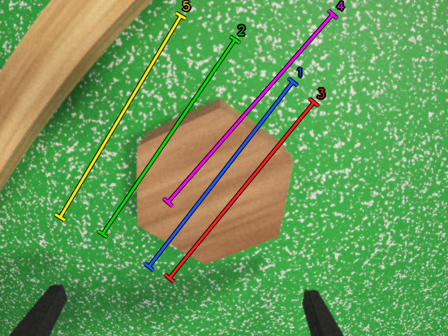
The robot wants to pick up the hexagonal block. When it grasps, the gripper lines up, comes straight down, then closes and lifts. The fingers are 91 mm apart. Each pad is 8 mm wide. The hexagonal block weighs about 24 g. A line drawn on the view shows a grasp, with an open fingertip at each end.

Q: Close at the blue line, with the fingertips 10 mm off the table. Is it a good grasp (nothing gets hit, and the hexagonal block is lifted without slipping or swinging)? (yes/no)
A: yes
